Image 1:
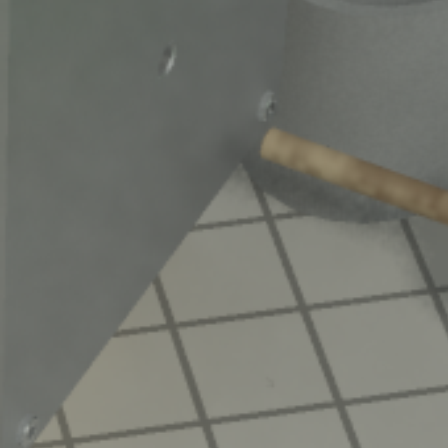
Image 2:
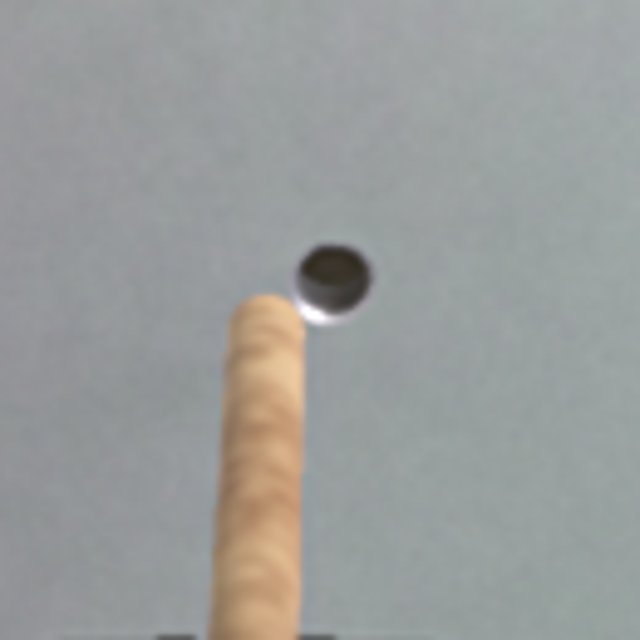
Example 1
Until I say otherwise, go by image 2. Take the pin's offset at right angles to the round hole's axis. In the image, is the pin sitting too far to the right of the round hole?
No
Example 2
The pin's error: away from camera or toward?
Toward the camera.
